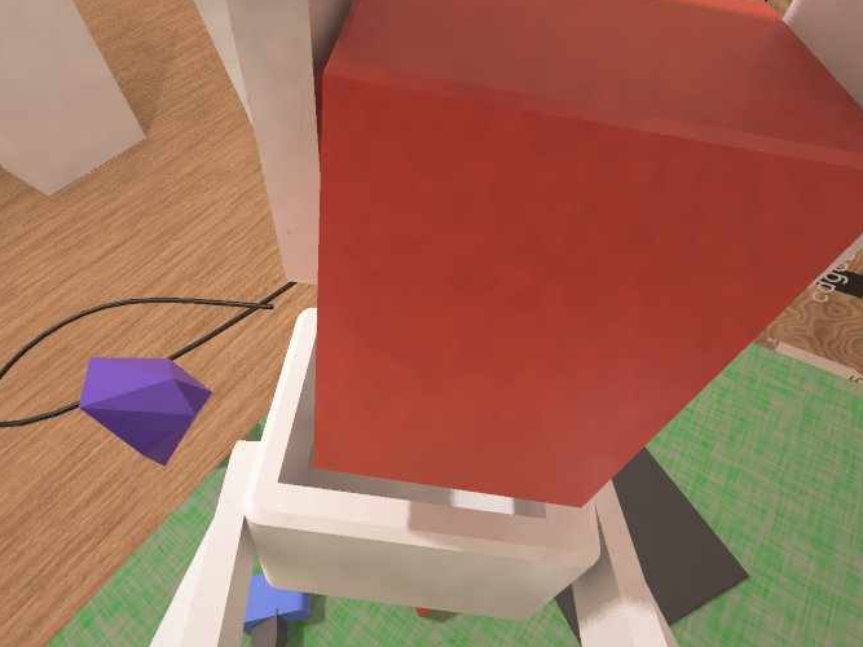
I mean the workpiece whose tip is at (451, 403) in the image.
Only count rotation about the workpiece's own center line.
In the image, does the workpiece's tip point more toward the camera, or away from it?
away
